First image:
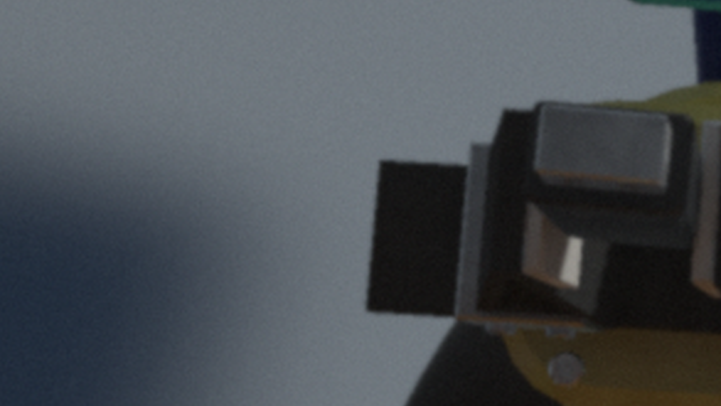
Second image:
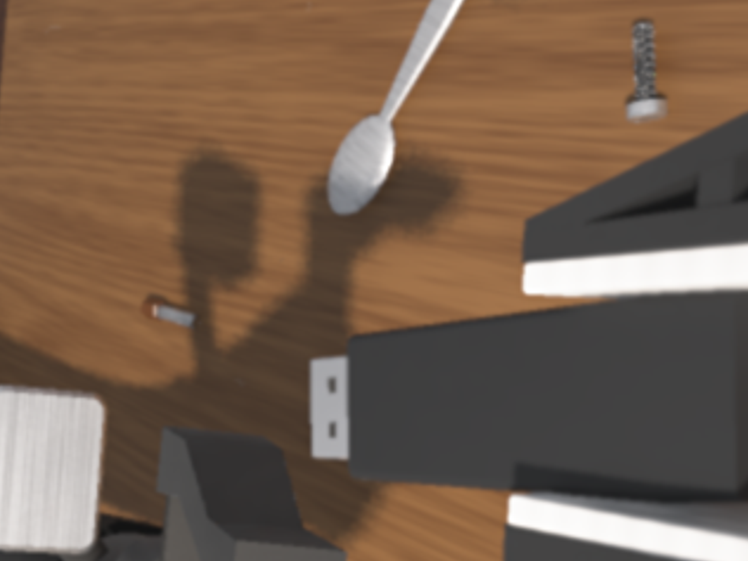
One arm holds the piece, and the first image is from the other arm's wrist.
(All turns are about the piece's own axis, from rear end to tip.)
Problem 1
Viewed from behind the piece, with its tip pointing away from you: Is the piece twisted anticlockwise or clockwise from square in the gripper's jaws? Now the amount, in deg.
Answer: anticlockwise, 2°
